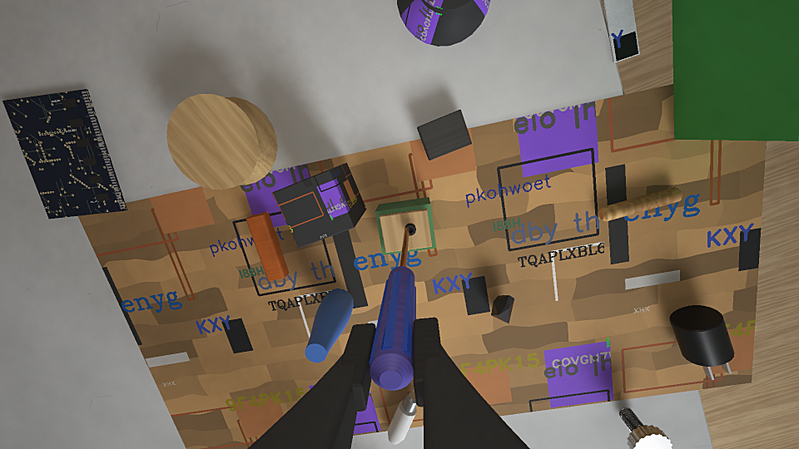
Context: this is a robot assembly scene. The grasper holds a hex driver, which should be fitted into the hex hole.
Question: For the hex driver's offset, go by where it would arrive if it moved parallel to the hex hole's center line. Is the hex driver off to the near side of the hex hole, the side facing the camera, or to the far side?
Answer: near
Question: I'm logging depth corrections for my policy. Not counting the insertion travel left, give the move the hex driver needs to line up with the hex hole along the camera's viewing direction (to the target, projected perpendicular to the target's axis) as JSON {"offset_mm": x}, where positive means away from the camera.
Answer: {"offset_mm": 1.2}
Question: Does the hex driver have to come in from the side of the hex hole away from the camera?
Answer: No
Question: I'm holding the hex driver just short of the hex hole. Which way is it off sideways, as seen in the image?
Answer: Left.
